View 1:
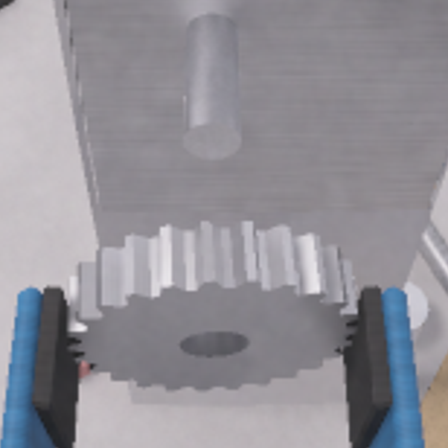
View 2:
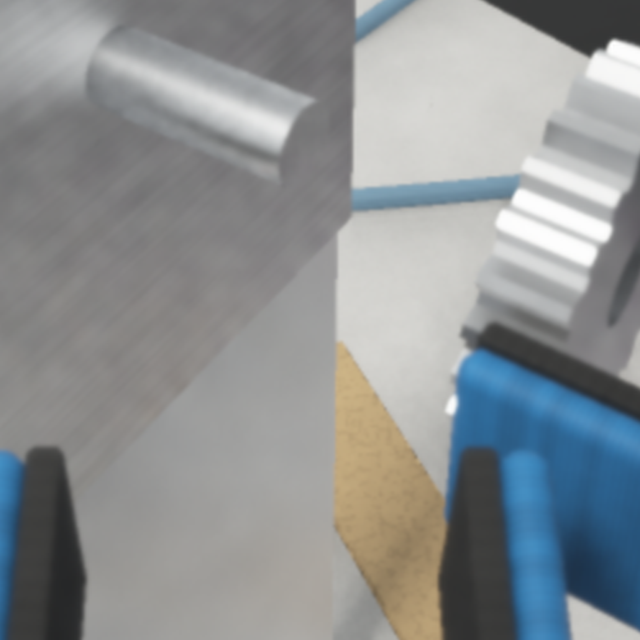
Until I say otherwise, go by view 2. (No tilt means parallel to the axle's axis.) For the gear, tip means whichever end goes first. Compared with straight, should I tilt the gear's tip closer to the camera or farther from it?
Farther from the camera.
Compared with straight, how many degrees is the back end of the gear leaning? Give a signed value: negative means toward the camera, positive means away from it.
+5°
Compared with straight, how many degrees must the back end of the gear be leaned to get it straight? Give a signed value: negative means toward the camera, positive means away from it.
-5°
